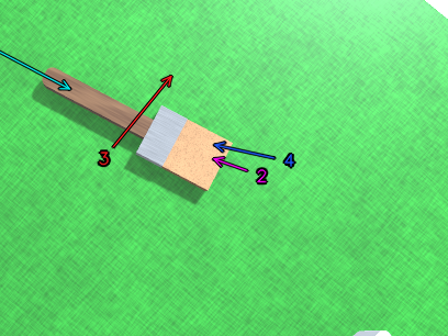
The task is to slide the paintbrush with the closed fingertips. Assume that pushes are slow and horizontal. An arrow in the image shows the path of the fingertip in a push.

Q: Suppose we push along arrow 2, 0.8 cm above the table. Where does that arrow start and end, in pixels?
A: From [246, 170] to [214, 158]

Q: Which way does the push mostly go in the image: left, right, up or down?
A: left

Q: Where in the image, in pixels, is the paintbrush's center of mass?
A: [149, 130]

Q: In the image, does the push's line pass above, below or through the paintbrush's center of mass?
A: Through it

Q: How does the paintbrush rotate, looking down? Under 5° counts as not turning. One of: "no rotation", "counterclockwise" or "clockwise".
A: no rotation
